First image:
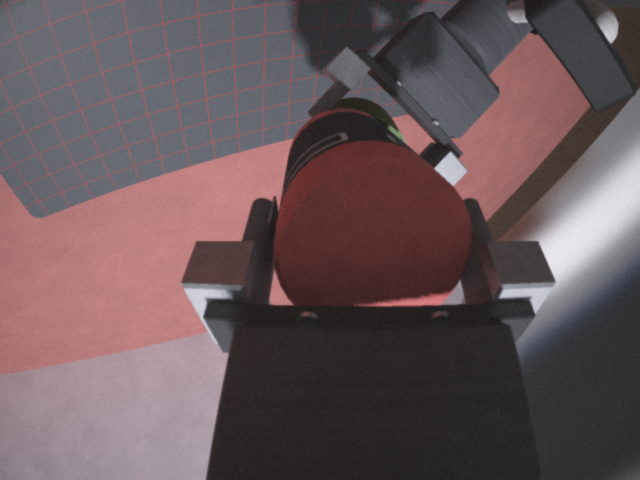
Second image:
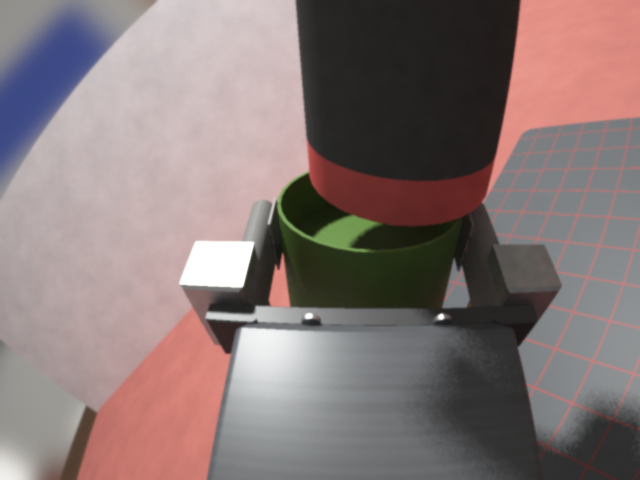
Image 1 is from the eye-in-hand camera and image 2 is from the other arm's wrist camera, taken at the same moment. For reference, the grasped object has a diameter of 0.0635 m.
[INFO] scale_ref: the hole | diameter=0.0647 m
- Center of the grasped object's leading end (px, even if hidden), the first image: [342, 161]
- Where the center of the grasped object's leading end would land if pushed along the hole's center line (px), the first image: [342, 156]
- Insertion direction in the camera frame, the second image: [0.04, 0.82, 0.57]
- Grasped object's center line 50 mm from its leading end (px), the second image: [407, 30]
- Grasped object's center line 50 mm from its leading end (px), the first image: [353, 190]

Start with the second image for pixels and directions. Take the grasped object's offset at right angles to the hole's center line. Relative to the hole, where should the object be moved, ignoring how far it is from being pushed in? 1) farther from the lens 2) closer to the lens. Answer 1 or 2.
2

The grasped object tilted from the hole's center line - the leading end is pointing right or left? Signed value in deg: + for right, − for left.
-1
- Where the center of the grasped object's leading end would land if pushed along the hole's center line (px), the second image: [397, 194]
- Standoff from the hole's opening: 9 mm
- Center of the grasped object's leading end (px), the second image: [399, 173]

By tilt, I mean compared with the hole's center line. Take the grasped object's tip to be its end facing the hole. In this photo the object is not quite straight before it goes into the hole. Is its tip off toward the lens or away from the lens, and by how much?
Away from the lens, 7°

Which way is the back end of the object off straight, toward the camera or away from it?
Toward the camera, by 7°.
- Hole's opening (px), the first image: [356, 165]
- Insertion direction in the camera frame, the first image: [0.04, -0.54, 0.84]
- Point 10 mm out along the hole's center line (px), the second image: [371, 171]
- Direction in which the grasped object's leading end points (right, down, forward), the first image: [-0.04, -0.46, 0.88]
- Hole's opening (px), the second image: [370, 196]

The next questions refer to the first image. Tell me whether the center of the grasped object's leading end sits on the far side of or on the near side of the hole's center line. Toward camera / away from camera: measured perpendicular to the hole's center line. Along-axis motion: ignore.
Near side

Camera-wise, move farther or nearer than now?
Farther

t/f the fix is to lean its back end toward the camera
false

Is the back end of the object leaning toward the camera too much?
Yes
